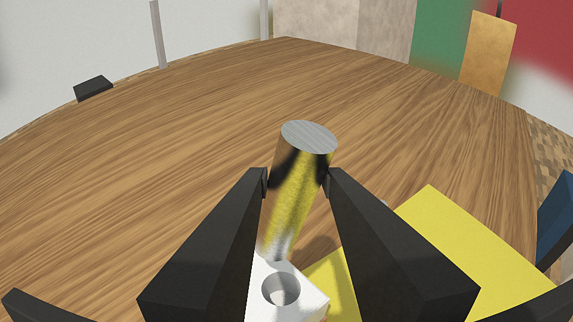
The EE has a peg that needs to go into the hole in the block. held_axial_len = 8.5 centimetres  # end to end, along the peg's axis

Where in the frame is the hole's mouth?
(281, 288)

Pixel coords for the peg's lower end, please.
(272, 244)

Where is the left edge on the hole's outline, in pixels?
(261, 289)

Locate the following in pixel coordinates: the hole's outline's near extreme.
(282, 306)

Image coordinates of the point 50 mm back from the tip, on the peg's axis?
(290, 191)

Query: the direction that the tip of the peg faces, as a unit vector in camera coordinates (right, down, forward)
[-0.23, 0.76, 0.61]

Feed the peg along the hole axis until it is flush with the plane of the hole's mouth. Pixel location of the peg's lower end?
(274, 268)

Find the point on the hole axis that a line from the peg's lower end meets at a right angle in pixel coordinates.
(280, 266)

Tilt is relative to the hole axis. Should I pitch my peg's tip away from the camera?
No.

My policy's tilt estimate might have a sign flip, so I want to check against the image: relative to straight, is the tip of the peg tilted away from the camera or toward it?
The tip is tilted away from the camera.

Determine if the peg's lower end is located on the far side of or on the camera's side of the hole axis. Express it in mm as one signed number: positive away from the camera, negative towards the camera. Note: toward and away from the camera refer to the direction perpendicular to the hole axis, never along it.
16.9

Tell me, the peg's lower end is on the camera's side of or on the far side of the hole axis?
far side

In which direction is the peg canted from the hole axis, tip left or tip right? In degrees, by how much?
left, 13 degrees

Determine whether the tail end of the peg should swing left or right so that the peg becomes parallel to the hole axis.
left

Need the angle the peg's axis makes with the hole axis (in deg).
13 degrees
